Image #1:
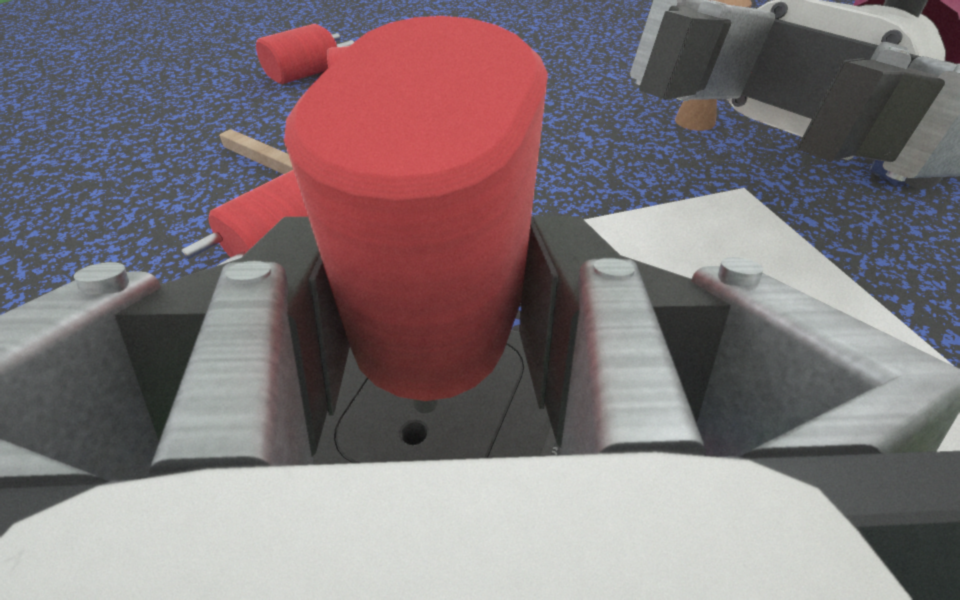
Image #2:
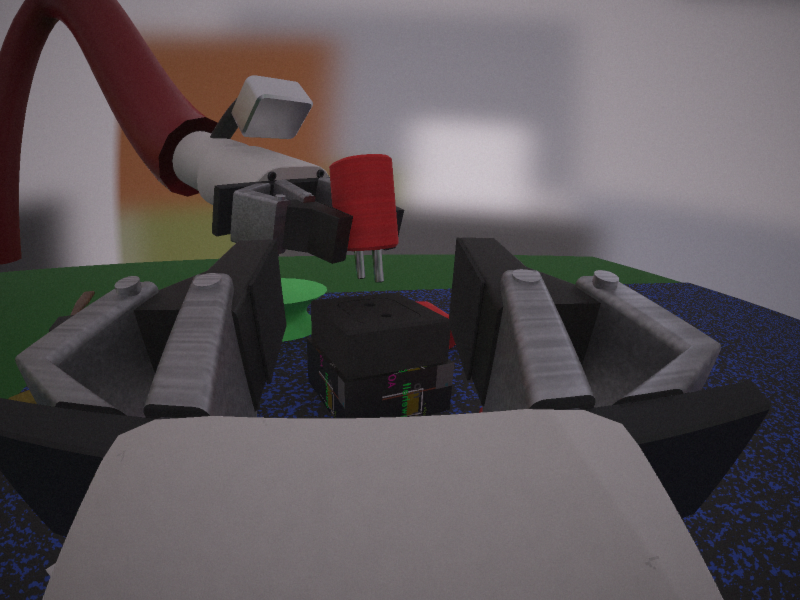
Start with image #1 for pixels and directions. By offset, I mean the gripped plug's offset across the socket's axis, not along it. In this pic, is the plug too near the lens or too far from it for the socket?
Too near

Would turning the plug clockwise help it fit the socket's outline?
Yes.

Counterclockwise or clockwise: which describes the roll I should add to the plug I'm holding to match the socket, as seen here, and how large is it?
Clockwise, 3°.

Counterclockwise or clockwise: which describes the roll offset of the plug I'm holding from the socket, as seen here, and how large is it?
Counterclockwise, 3°.

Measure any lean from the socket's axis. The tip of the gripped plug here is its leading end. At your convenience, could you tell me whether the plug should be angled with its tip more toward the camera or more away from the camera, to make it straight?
Toward

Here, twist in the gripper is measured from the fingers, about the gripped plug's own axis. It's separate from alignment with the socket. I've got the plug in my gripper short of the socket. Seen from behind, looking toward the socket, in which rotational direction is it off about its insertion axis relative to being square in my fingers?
Clockwise

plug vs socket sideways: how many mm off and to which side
2.9 mm, right

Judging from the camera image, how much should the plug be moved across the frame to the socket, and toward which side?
2.9 mm toward the left

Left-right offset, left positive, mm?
-2.9 mm
